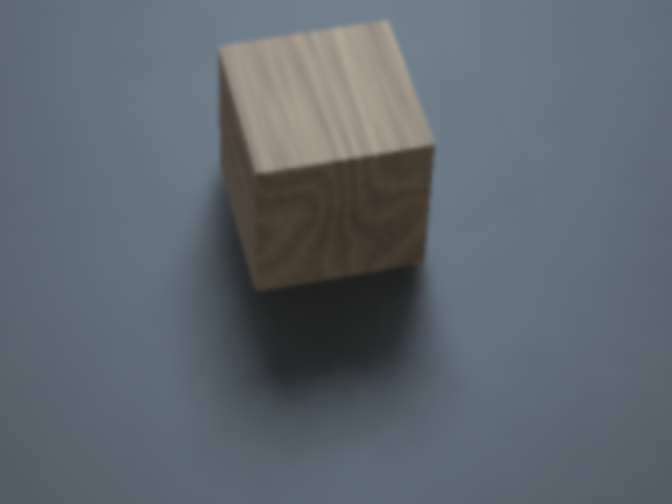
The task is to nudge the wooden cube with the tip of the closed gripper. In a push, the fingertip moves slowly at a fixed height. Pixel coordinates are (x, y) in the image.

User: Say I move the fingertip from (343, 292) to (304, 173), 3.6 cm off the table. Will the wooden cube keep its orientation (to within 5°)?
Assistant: No.
